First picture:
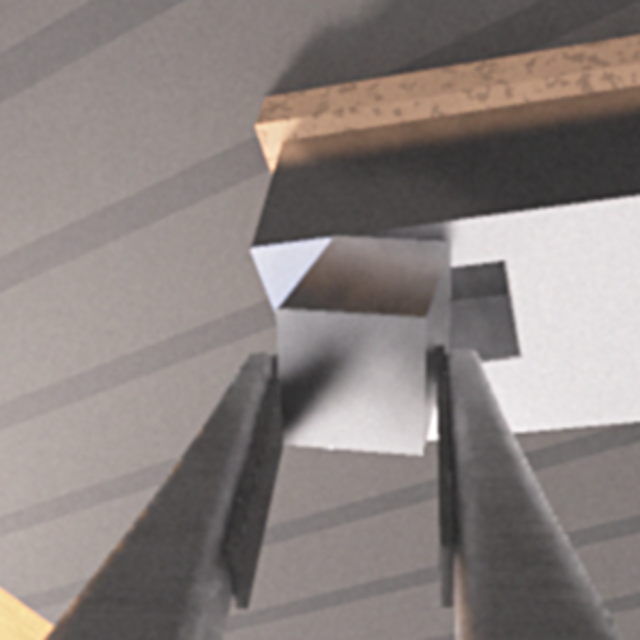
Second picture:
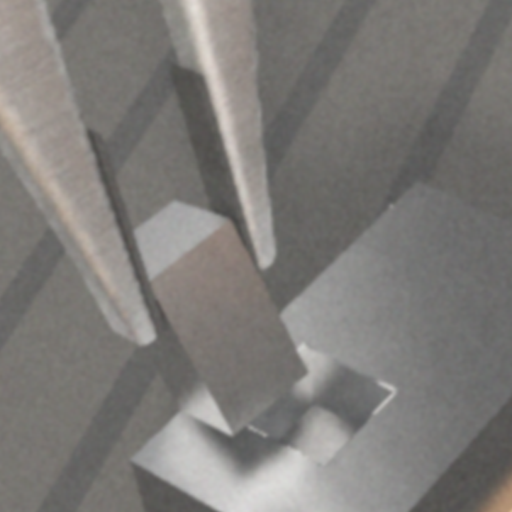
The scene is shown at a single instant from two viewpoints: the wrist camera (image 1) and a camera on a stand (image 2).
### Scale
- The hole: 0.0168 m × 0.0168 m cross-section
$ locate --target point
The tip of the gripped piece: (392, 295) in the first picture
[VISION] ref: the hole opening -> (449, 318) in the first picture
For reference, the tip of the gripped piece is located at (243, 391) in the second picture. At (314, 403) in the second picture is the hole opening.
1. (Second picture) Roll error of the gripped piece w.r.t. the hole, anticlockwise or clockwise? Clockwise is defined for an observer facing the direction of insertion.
Clockwise

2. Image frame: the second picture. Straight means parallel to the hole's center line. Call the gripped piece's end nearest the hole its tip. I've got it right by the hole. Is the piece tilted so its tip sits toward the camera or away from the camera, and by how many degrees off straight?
Tip toward the camera, 16.1°

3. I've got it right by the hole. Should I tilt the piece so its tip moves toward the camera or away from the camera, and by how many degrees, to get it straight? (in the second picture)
Tip away from the camera, 16.1°

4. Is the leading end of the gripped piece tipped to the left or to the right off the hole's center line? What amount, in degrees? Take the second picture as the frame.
15.1° right

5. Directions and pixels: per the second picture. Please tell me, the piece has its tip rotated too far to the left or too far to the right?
Too far to the right.
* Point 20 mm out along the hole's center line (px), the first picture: (445, 431)
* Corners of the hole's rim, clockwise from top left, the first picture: (374, 278), (504, 261), (520, 357), (400, 369)
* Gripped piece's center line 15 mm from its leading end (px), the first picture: (372, 338)
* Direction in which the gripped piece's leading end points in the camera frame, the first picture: [0.15, -0.35, 0.92]
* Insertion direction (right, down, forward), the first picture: [0.07, -0.67, 0.74]
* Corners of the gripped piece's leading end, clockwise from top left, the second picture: (179, 409), (253, 349), (309, 372), (233, 435)
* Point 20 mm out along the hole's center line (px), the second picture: (298, 309)
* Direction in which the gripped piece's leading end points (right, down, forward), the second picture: [0.35, 0.77, 0.53]
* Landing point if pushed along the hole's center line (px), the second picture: (246, 406)
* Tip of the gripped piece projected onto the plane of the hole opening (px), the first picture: (393, 278)
